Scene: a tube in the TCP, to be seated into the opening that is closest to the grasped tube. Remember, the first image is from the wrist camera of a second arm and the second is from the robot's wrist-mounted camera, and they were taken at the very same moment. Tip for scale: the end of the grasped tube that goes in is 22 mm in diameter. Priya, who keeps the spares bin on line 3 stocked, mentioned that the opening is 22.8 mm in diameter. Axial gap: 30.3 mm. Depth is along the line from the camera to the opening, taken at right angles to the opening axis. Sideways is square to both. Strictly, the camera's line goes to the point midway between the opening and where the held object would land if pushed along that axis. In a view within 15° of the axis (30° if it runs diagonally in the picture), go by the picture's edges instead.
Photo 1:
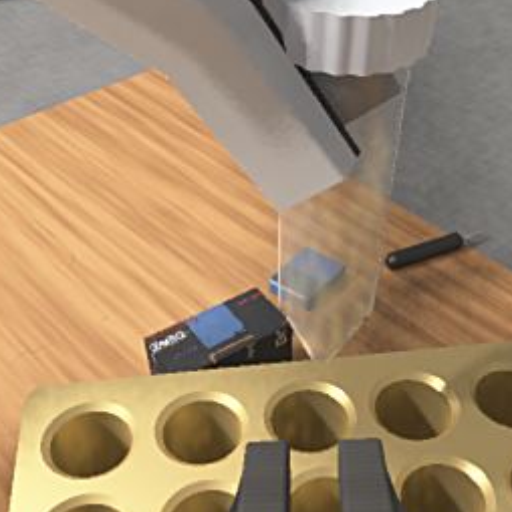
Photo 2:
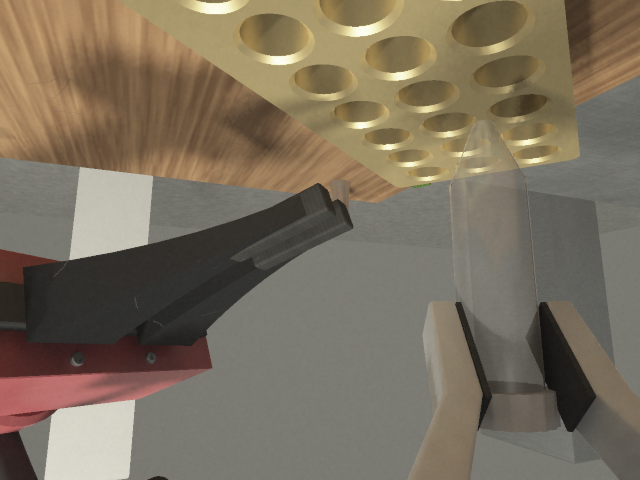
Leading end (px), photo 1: (321,355)
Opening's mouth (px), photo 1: (310,415)
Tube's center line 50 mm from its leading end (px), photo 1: (335,183)
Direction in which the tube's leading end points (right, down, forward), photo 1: [-0.02, 0.65, 0.76]
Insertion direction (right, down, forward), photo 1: [-0.02, 0.65, 0.76]
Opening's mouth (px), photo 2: (489,30)
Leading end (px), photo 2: (482,123)
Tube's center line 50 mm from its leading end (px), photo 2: (494,284)
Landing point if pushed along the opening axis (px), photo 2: (476,36)
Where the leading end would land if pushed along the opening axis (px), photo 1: (315,427)
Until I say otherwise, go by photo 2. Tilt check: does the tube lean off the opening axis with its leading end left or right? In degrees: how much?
0°
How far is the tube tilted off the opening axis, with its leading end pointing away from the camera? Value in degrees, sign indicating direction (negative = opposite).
0
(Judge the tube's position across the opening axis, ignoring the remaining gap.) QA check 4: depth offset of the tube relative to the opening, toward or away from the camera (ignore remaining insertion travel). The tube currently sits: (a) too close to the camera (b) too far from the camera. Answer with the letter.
b
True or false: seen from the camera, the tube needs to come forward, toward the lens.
True
